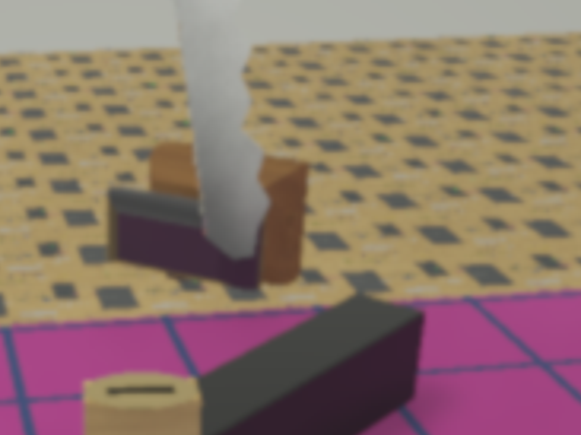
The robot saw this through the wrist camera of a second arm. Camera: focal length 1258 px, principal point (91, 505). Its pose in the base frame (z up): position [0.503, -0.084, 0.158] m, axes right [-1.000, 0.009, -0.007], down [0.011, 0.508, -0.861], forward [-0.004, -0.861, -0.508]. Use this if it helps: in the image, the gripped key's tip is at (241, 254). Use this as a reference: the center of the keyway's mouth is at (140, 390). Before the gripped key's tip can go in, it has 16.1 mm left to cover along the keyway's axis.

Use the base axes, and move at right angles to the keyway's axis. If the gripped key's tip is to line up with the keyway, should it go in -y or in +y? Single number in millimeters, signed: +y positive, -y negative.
-0.1
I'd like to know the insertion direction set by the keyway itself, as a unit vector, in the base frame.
[-0.01, 0.12, -0.99]
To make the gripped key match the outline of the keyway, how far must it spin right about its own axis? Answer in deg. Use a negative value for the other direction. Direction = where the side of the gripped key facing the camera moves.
0
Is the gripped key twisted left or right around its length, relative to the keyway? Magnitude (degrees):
0 degrees
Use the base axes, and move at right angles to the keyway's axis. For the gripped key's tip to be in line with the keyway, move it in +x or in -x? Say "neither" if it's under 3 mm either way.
+x
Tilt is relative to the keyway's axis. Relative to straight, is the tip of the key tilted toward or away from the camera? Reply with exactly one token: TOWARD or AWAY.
AWAY
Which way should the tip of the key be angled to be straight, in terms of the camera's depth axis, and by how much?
Toward the camera, 5°
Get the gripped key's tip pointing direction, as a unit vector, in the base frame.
[-0.16, 0.04, -0.99]
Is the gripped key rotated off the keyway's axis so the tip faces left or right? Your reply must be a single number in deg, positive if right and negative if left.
8
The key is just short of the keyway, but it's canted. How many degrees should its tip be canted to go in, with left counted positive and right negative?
+8°
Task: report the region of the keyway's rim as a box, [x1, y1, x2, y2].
[106, 385, 175, 395]
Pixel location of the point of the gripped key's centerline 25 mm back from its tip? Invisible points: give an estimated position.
(215, 24)
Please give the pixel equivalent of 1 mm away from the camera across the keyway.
2.7
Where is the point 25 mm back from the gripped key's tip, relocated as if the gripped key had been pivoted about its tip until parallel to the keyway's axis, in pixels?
(248, 19)
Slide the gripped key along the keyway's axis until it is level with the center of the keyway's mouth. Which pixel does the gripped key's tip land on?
(238, 388)
